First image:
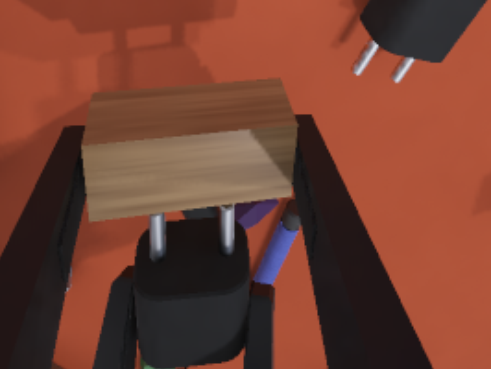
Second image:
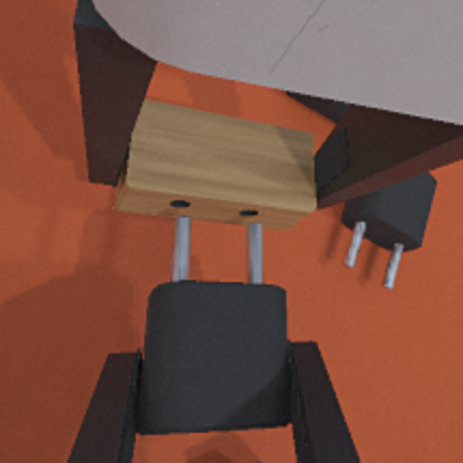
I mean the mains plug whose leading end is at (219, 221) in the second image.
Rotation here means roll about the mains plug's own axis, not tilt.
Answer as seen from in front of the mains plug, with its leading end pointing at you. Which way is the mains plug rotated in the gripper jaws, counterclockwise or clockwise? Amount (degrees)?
counterclockwise, 14°
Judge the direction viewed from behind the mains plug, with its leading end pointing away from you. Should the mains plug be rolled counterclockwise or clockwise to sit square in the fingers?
counterclockwise
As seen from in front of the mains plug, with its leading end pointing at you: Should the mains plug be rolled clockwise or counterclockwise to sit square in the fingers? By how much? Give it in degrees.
clockwise, 14°
